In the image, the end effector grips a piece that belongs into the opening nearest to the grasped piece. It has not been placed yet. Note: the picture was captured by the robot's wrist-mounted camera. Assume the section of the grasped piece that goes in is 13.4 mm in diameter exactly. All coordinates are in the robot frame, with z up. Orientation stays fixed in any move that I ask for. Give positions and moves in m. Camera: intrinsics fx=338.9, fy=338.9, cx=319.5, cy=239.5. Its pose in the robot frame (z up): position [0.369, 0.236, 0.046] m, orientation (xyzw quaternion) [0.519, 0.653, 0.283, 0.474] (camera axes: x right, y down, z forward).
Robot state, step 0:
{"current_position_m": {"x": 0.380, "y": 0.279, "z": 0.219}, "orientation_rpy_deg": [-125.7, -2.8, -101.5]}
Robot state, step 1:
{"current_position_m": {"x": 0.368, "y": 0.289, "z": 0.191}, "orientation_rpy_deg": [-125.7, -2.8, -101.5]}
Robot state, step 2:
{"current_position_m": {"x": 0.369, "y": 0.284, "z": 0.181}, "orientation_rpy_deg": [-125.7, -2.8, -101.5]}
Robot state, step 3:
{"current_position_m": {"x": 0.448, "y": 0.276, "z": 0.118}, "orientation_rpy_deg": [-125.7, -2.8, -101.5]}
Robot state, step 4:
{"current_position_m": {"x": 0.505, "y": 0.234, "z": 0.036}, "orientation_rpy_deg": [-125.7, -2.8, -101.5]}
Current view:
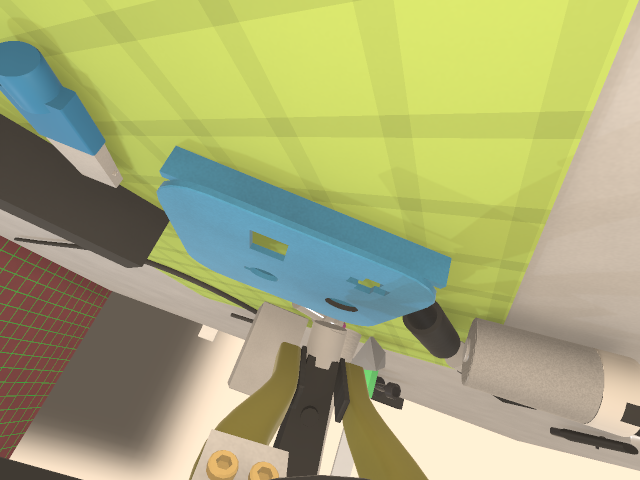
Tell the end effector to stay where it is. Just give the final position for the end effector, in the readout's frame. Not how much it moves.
{"x": 0.505, "y": 0.234, "z": 0.036}

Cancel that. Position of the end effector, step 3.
{"x": 0.448, "y": 0.276, "z": 0.118}

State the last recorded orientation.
[-125.7, -2.8, -101.5]
